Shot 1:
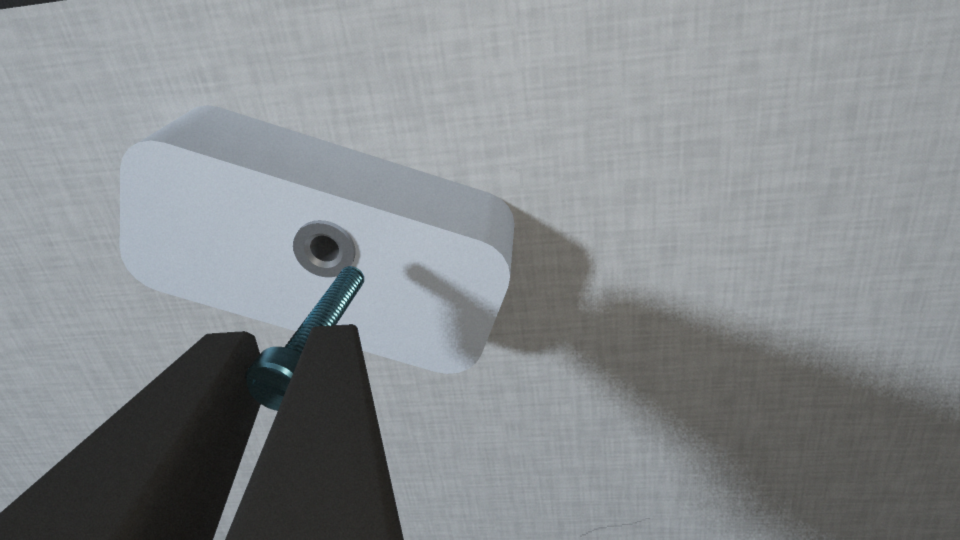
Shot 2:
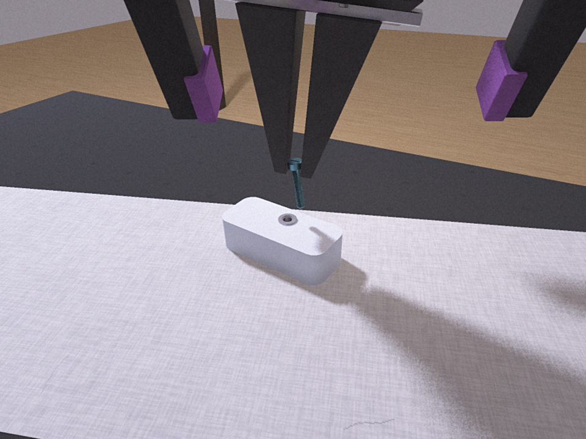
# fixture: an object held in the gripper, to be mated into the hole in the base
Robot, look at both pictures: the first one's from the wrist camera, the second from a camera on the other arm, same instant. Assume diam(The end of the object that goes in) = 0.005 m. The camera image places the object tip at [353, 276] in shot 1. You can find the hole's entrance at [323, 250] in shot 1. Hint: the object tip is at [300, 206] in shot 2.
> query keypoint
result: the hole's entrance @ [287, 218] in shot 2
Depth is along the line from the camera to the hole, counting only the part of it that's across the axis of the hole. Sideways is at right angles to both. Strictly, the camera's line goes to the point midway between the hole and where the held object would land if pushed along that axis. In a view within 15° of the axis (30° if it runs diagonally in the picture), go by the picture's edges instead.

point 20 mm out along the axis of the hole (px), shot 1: [290, 303]
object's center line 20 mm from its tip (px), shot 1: [309, 338]
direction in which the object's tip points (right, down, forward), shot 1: [0.19, -0.50, 0.84]
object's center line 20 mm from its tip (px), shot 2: [297, 179]
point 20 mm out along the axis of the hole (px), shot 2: [286, 193]
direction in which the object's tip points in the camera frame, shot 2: [0.12, 0.84, 0.53]
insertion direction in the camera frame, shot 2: [0.02, 0.83, 0.56]
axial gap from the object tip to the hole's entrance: 10.8 mm
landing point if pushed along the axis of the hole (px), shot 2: [300, 219]
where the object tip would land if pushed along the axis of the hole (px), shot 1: [366, 249]
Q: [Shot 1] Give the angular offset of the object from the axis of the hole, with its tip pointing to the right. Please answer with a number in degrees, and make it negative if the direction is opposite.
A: +5.2
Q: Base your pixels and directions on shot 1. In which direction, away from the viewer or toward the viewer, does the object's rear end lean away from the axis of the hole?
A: away
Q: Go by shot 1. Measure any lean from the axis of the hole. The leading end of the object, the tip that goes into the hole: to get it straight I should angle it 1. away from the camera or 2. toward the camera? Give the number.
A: 1
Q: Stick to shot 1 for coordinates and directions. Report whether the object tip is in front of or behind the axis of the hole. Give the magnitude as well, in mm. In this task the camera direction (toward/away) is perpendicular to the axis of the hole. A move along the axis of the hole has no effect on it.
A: 5.4 mm in front
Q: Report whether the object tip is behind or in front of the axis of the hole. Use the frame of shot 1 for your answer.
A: in front
